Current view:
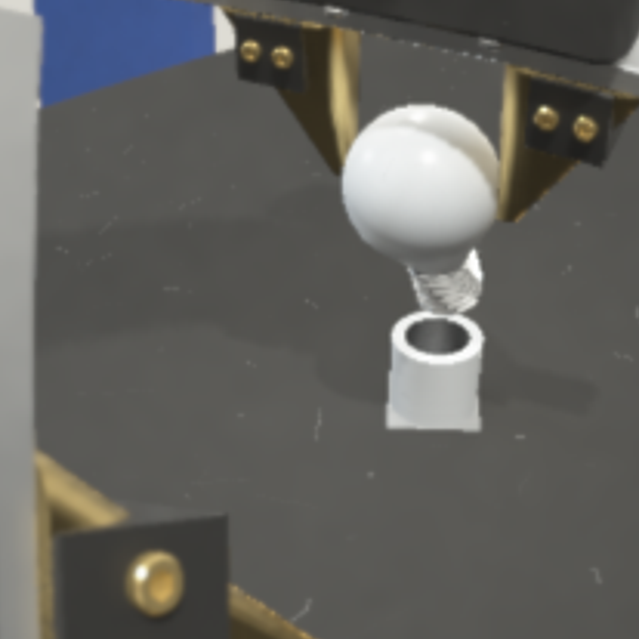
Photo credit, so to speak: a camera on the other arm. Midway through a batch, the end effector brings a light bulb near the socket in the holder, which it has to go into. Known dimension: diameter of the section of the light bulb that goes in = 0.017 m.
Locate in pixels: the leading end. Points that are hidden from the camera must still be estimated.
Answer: [450, 293]
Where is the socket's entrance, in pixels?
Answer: [437, 336]
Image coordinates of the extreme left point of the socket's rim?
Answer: [403, 334]
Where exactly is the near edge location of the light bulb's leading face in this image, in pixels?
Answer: [450, 316]
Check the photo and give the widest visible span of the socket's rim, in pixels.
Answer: 68 px
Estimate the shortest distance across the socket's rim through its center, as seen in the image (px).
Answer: 39 px
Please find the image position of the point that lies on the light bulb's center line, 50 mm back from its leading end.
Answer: [412, 148]
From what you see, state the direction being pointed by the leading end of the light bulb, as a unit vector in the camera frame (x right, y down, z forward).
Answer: [0.27, 0.58, 0.77]
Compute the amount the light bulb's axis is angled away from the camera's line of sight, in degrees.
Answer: 42 degrees
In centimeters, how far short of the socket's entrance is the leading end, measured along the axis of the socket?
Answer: 1.34 cm
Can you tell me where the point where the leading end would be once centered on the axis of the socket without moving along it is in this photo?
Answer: [440, 293]
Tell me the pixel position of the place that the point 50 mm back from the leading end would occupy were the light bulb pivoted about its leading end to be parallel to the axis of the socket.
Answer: [461, 111]
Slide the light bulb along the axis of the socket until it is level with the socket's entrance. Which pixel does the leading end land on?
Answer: [447, 336]
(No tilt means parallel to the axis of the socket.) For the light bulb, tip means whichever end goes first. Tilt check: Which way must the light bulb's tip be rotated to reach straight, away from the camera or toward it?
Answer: The tip must be rotated 18° toward the camera.
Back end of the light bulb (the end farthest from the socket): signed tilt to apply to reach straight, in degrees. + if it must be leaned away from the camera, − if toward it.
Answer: 18°
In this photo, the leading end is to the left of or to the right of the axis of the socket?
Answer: Right
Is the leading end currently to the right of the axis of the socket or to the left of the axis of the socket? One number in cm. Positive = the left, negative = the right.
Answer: -0.25
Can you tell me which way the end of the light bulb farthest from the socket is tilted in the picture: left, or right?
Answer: Left
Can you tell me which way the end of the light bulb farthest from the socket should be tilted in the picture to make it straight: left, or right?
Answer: Right
